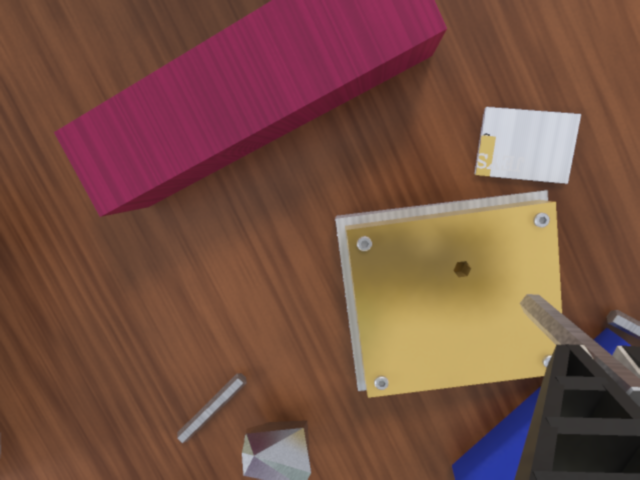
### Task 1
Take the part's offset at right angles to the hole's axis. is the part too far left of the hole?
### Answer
no
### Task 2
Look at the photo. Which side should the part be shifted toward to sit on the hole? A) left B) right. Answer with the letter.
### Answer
A
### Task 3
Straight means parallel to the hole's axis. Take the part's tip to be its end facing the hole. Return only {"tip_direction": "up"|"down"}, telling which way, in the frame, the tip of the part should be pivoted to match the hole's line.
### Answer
{"tip_direction": "down"}
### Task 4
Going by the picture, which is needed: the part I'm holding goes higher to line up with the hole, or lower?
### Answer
lower
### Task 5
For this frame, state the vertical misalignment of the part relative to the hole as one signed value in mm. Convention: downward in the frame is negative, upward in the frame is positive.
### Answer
+0.8 mm
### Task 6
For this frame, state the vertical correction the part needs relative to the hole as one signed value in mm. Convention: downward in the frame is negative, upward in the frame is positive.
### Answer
-0.8 mm
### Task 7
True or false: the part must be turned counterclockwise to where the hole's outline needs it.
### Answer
True
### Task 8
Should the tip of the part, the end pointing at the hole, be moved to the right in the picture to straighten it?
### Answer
No
